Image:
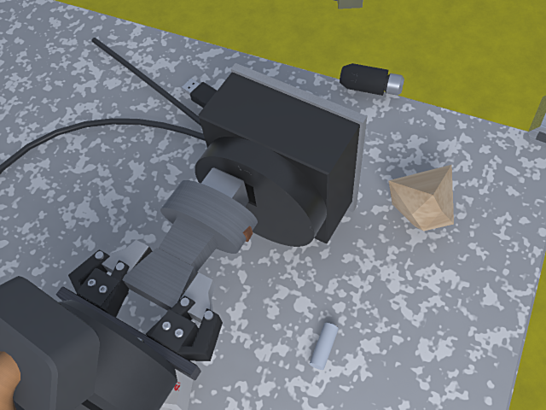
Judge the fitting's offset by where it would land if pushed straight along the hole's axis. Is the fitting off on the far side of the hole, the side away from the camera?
No
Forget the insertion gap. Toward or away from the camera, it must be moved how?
Away from the camera
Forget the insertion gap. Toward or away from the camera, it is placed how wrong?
Too much toward the camera
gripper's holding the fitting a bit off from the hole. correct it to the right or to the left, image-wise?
to the right
